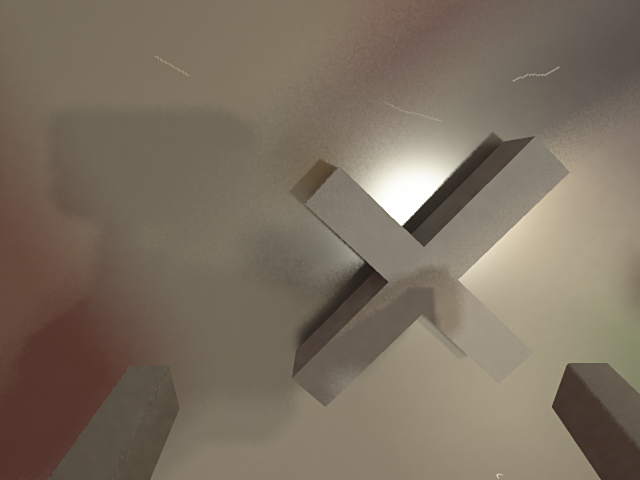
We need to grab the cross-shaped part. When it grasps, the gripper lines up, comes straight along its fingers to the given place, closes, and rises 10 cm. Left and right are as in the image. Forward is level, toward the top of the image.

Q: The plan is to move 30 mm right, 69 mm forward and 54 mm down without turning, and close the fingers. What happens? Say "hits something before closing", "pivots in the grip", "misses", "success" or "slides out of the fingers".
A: misses

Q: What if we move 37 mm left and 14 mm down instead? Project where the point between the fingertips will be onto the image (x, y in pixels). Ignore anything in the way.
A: [226, 357]

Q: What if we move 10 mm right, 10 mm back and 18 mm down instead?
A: [392, 383]

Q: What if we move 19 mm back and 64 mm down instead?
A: [347, 341]

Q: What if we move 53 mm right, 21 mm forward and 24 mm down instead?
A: [539, 274]

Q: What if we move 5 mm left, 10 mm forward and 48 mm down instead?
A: [336, 286]

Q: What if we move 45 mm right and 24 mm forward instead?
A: [570, 288]

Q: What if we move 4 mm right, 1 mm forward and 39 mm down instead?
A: [364, 319]
